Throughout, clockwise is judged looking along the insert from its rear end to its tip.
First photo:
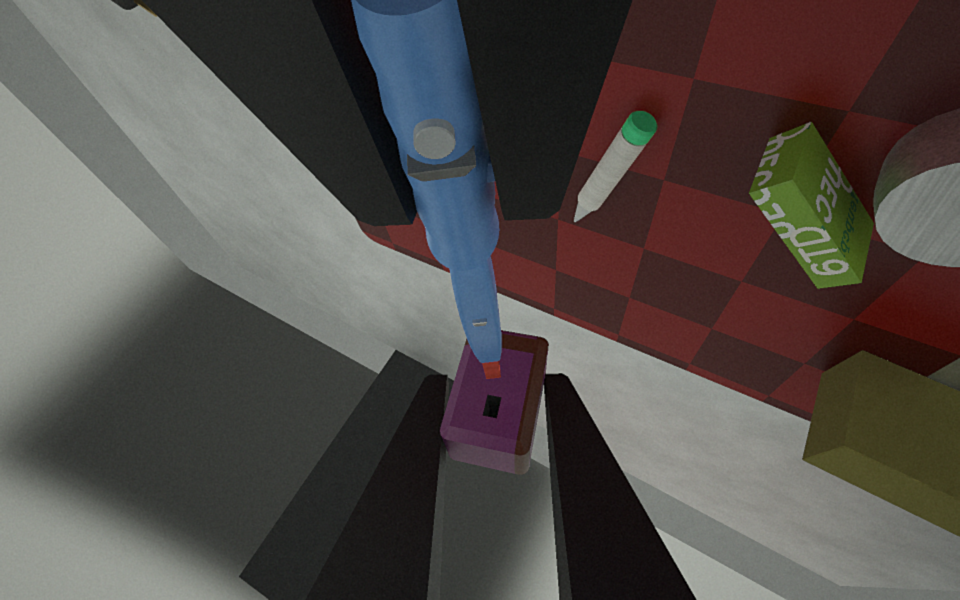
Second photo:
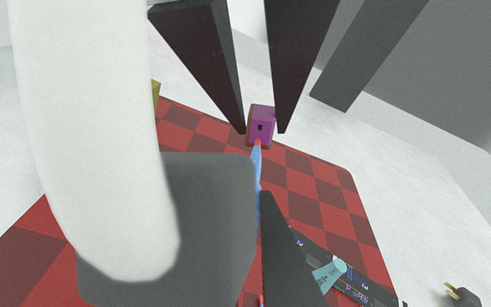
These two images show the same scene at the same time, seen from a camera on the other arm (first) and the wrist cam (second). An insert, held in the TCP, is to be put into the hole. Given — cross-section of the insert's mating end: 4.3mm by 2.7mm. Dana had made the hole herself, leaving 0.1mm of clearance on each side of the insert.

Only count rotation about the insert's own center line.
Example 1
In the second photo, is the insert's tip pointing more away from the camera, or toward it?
away
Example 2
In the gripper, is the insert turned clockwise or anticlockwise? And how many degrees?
anticlockwise, 10°
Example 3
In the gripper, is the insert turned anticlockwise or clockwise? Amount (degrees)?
anticlockwise, 10°
